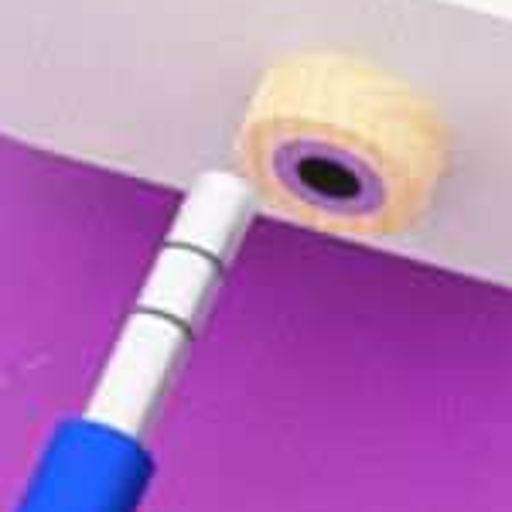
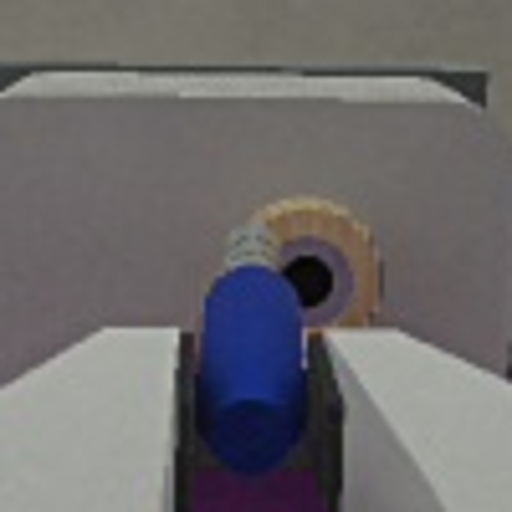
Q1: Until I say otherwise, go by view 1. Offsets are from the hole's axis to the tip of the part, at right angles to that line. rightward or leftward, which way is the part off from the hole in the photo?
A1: leftward
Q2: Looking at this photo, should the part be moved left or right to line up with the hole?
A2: It should be moved right.
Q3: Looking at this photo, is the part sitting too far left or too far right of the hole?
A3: It's sitting too far left.
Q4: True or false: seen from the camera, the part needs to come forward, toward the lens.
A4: False
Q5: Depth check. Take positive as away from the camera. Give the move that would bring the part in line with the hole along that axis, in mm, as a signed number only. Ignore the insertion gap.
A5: +4.0
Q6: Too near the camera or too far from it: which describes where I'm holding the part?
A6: Too near the camera.
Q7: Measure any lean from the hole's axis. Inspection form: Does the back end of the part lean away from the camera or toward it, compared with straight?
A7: The back end leans 1.8° away from the camera.
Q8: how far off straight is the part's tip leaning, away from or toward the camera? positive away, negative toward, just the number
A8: -1.8°
